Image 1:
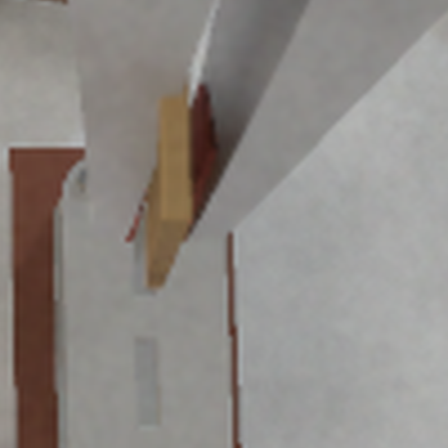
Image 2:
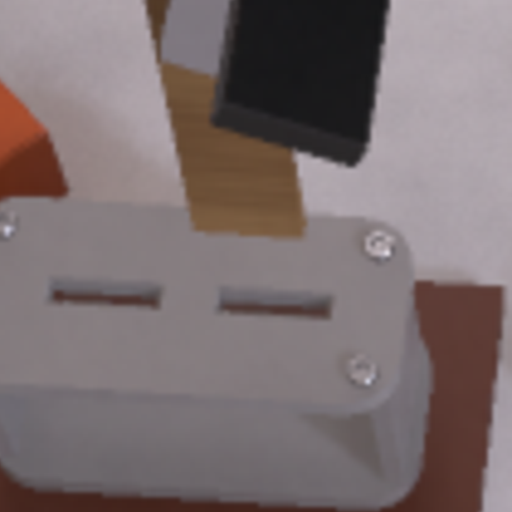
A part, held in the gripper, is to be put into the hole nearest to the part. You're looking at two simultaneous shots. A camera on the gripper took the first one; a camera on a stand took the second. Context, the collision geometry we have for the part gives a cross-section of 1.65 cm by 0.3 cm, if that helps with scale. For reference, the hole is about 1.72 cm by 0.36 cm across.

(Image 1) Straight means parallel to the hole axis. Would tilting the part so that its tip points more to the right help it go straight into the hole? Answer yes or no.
no
